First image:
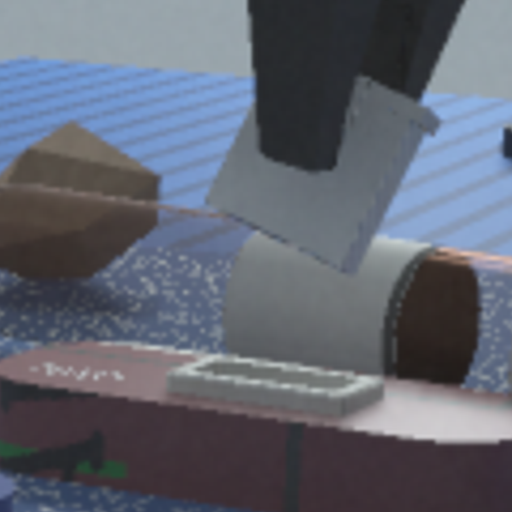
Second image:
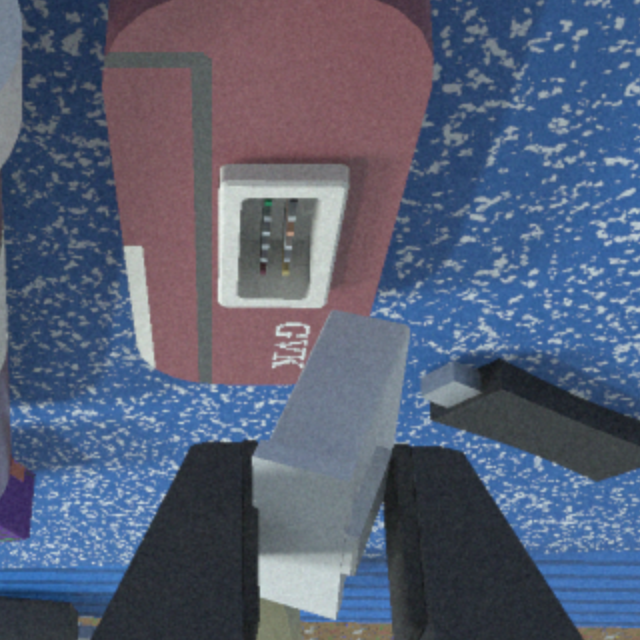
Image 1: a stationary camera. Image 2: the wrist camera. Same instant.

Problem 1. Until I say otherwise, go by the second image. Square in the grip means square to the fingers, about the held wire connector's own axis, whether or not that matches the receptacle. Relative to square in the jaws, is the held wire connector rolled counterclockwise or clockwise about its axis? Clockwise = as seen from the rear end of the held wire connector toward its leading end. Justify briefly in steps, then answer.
Across its leading end, its midline runs from (325, 378) to (401, 395)
Square in the fingers, that would run from (325, 376) to (401, 397)
So it's rolled about 4° counterclockwise
Final answer: Counterclockwise

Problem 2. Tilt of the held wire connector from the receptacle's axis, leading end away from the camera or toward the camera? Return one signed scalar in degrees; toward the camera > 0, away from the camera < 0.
-20

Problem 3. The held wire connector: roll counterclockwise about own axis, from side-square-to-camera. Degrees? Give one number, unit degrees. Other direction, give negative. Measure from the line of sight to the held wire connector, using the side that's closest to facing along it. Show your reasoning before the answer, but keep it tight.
Across its leading end, its midline runs from (325, 378) to (401, 395)
Square to the camera, that would run from (326, 372) to (399, 401)
So it's rolled about 12° counterclockwise
Final answer: 12

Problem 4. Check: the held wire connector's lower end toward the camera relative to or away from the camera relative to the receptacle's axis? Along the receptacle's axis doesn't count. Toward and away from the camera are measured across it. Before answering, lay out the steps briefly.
The second image: leading end at (363, 386), receptacle at (277, 252)
The first image: leading end at (278, 240), receptacle at (276, 375)
Let g be the gap along the axis, d the offset away from the second image's camera, and s the offset to the right in the second image
s ≈ 8.5 mm
In the second image it looks 12.8 mm out along the axis: 0.83 g + 0.56 d - 0.02 s = 12.8
In the first image it looks -0.4 mm across the axis (right is positive): -0.95 d - 0.32 s = -0.4
Solving: g = 17.3 mm, d = -2.4 mm
Final answer: Toward

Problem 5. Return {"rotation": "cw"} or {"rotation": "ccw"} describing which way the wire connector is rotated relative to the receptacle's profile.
{"rotation": "ccw"}

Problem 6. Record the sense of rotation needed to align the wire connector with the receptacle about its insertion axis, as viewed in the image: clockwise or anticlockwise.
clockwise

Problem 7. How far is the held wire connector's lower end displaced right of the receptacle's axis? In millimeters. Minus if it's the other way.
8.5

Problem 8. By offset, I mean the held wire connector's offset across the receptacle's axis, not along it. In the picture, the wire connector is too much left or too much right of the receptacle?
Too much right

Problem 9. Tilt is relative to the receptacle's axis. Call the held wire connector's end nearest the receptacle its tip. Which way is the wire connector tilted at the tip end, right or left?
Right
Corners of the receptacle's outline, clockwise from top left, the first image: (188, 371), (218, 359), (363, 379), (335, 391)
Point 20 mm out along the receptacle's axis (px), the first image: (283, 204)
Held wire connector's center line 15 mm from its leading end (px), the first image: (337, 120)
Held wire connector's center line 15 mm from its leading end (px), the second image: (315, 499)
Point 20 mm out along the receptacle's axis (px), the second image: (275, 424)
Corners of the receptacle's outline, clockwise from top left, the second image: (241, 197), (325, 198), (308, 299), (236, 298)
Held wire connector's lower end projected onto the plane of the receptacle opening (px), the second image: (359, 235)
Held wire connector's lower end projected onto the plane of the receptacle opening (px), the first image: (272, 390)
